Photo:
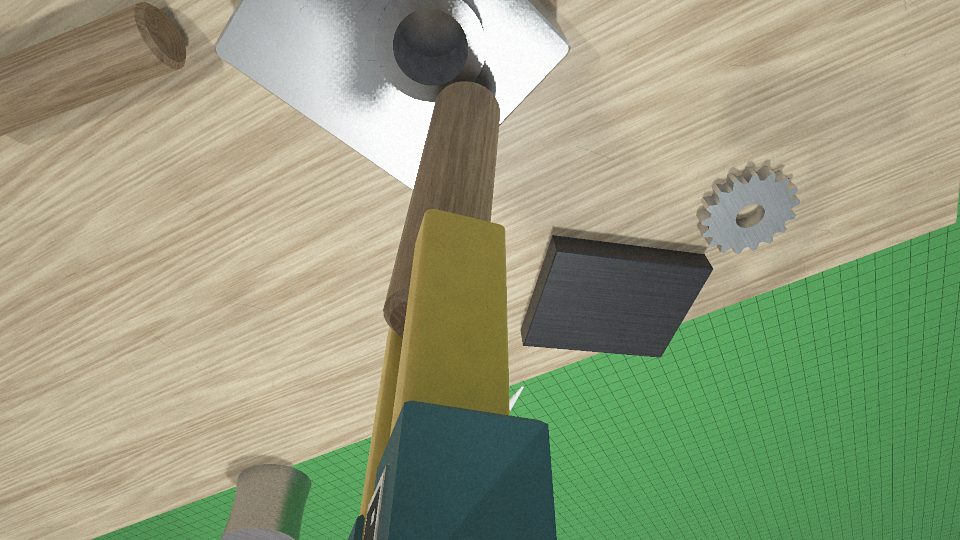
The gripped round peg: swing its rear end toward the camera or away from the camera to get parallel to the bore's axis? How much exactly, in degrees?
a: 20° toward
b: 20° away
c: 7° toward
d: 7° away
c
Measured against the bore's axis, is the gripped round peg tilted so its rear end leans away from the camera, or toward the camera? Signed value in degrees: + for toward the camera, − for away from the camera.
-7
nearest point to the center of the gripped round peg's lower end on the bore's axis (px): [430, 50]
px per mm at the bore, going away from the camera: 3.1
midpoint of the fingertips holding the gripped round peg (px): [440, 282]
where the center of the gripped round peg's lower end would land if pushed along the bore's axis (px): [467, 107]
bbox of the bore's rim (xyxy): [392, 8, 468, 85]
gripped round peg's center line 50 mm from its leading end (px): [452, 199]
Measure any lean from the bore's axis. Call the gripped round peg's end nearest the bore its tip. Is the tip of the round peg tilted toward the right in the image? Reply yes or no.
yes
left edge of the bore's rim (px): [393, 49]
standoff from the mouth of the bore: 1.8 mm
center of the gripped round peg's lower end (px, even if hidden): [467, 109]
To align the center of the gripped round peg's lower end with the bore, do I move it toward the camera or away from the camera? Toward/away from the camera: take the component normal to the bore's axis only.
toward
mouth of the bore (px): [430, 48]
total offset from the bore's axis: 23.8 mm
